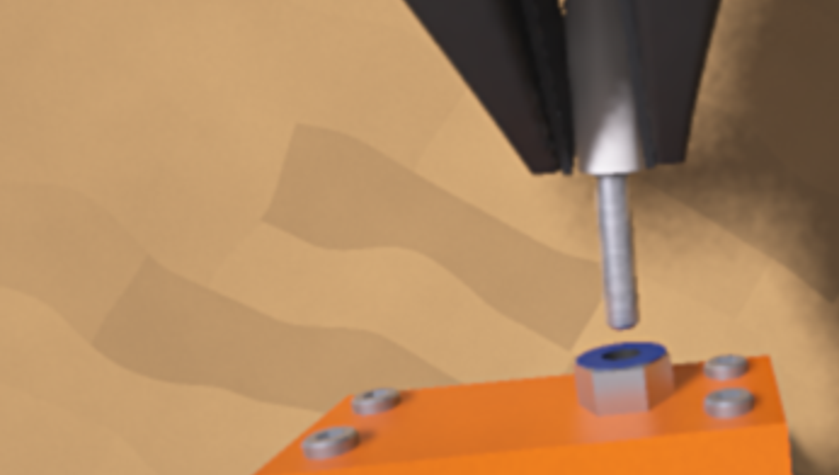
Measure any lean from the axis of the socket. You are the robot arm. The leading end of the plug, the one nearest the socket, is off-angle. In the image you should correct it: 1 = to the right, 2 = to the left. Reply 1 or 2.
1
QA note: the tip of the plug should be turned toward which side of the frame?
Right
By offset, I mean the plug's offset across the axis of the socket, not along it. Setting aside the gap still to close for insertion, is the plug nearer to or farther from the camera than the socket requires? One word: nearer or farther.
farther
